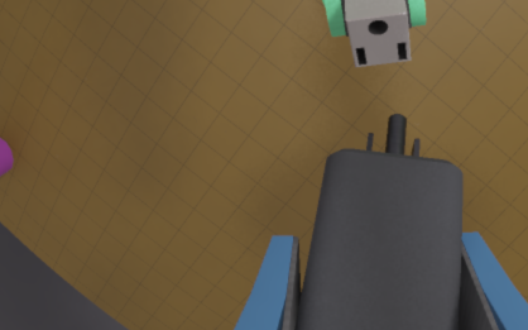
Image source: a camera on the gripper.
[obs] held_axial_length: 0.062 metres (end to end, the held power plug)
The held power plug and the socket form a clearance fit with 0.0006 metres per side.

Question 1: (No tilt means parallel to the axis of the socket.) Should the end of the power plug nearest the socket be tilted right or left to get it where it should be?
left
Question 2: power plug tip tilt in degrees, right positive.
9.5
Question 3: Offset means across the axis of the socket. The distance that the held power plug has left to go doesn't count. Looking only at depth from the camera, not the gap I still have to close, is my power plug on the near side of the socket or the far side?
It's on the far side.
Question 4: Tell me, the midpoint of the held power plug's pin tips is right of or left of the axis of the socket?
Right
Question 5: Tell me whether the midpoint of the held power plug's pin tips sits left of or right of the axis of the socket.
Right
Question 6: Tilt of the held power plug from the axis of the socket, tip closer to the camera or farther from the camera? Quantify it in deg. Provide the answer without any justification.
0.0°
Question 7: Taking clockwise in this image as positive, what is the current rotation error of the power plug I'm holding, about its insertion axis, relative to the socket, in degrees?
+10.2°
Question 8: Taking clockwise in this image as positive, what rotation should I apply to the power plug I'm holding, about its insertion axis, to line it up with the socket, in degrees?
-10.2°
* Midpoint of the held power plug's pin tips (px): (395, 130)
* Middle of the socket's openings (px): (380, 41)
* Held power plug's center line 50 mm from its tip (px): (375, 318)
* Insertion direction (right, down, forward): [-0.01, -0.78, 0.63]
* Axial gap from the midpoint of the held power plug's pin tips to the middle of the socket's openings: 29.6 mm
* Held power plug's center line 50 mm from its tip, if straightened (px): (413, 317)
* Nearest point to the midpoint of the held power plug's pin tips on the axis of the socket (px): (389, 121)
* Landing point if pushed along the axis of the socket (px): (385, 52)
